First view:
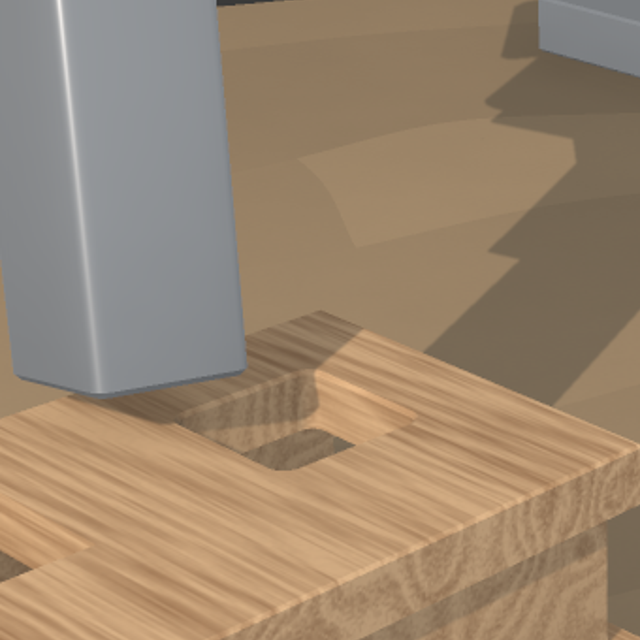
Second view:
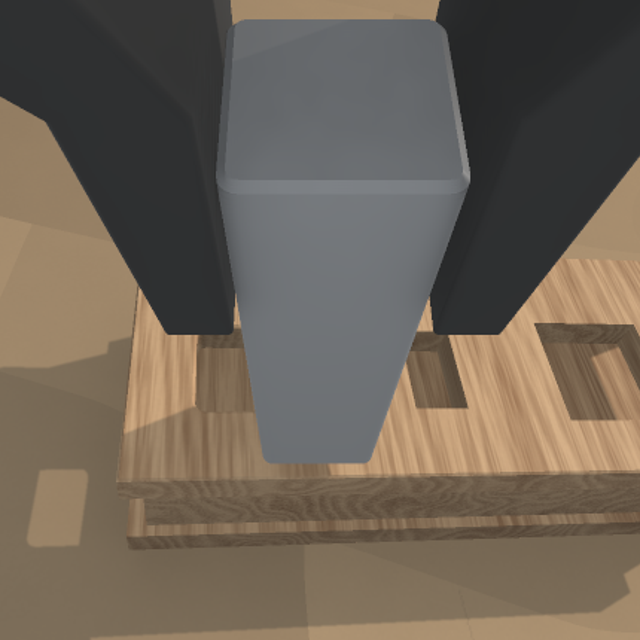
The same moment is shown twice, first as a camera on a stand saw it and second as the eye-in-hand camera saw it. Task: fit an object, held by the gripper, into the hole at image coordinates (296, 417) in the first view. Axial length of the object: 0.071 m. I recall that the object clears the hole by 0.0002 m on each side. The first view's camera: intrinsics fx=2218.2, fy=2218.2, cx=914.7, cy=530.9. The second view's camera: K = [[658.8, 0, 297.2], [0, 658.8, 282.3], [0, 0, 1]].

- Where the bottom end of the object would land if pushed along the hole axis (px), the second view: (312, 425)
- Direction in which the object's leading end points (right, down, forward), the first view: [0.00, 0.96, 0.27]

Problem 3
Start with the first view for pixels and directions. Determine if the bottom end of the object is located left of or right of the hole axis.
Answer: Left

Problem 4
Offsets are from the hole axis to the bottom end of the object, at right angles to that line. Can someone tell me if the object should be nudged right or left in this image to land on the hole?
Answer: It should be nudged right.
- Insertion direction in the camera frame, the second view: [-0.13, 0.65, 0.75]
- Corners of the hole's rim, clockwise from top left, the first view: (171, 418), (309, 368), (420, 417), (283, 471)
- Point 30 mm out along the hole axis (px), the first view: (275, 142)
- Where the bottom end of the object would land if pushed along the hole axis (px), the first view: (136, 416)

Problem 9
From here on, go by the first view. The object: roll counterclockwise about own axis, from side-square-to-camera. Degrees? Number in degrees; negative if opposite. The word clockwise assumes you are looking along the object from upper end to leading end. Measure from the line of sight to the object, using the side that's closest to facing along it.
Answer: 30
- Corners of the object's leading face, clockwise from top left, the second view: (268, 366), (362, 366), (367, 460), (266, 460)

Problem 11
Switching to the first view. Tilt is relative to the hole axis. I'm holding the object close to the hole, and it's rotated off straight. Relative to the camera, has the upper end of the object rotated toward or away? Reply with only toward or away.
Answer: away

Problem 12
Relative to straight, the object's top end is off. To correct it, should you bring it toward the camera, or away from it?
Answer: toward
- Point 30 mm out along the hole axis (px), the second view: (259, 252)
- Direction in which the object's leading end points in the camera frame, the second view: [0.00, 0.50, 0.87]
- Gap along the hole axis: 4 mm

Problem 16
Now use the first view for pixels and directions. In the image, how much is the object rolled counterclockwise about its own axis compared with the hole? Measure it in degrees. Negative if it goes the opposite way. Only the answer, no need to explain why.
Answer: -4

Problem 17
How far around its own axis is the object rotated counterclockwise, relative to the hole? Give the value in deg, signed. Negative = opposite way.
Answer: -4
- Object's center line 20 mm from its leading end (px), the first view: (112, 181)
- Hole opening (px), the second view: (246, 366)
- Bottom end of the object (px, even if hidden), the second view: (316, 412)
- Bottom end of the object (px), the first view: (131, 376)
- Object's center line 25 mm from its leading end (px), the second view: (321, 350)

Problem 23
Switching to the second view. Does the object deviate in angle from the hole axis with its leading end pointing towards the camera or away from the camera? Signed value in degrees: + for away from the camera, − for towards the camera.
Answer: 12
